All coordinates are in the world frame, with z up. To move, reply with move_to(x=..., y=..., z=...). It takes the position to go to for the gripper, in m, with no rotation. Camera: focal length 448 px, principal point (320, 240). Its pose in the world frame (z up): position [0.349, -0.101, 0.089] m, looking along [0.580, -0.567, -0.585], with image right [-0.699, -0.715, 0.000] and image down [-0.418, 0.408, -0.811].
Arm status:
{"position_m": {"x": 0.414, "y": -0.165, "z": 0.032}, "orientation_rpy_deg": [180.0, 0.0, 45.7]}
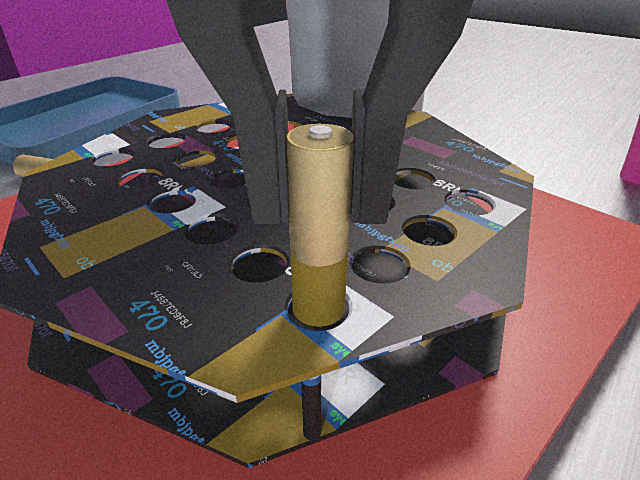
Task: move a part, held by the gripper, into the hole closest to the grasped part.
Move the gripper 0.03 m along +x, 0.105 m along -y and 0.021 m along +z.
move_to(x=0.444, y=-0.270, z=0.053)
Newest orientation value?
[180.0, 0.0, 45.7]
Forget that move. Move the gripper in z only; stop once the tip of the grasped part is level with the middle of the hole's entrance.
move_to(x=0.414, y=-0.165, z=0.032)
